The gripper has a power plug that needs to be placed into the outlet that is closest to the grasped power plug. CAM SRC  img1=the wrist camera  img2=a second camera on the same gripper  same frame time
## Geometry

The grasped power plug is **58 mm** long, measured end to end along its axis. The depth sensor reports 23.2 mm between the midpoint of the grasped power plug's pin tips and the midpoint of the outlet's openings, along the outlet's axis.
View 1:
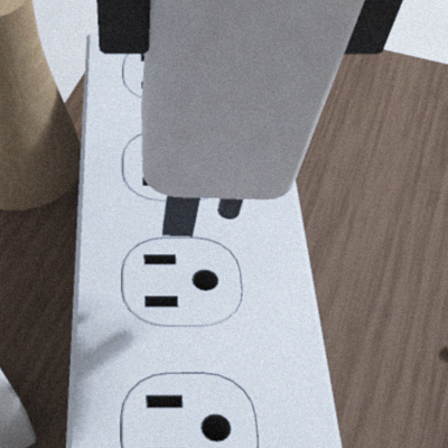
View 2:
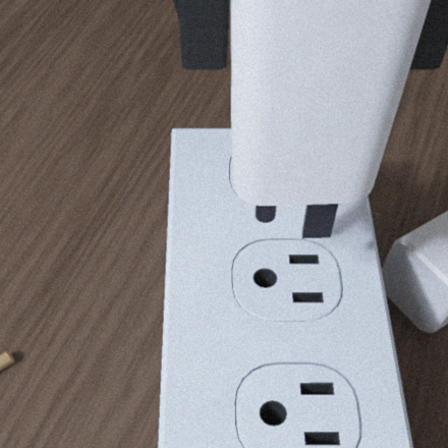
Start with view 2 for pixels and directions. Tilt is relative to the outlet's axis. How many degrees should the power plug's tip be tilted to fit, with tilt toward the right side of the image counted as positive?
-2°

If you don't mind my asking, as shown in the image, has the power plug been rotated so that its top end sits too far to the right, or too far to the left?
Its top end sits 2° too far to the left.
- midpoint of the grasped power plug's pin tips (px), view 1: (200, 211)
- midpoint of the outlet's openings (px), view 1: (181, 280)
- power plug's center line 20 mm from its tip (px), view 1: (217, 130)
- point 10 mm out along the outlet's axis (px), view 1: (184, 253)
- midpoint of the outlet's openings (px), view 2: (286, 277)
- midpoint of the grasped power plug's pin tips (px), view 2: (290, 215)
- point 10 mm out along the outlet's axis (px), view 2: (292, 253)
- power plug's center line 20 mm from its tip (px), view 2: (300, 142)
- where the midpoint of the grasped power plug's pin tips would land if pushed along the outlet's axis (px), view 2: (278, 277)
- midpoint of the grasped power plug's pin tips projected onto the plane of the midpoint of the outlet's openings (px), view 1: (190, 280)
